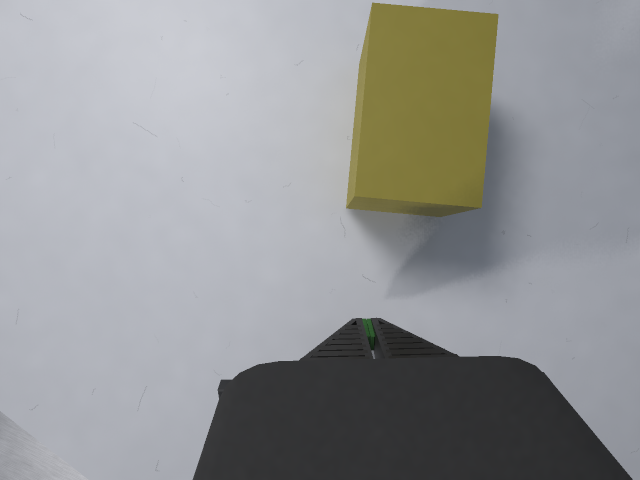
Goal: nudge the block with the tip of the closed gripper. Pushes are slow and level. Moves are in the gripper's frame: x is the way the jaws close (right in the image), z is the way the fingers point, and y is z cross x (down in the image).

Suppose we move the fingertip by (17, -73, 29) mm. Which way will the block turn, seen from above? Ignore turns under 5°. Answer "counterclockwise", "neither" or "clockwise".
neither

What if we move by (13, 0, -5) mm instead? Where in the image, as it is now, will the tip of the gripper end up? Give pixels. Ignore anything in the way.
(395, 329)
